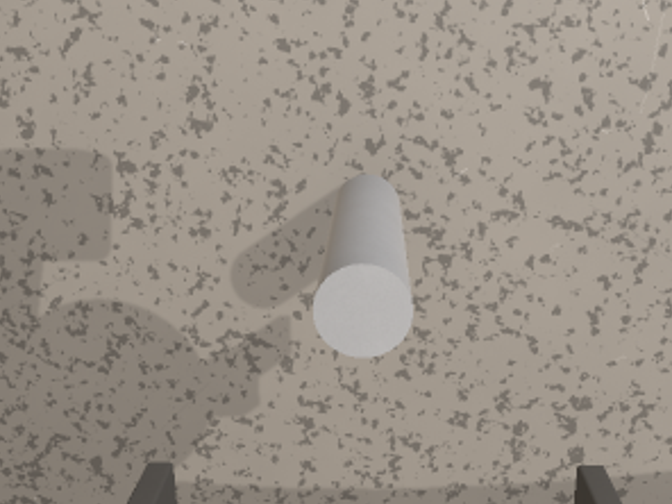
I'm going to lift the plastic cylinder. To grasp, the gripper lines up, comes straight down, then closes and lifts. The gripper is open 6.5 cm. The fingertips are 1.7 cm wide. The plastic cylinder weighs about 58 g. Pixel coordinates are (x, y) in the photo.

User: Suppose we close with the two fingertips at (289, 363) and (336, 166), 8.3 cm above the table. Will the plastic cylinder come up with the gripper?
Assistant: No
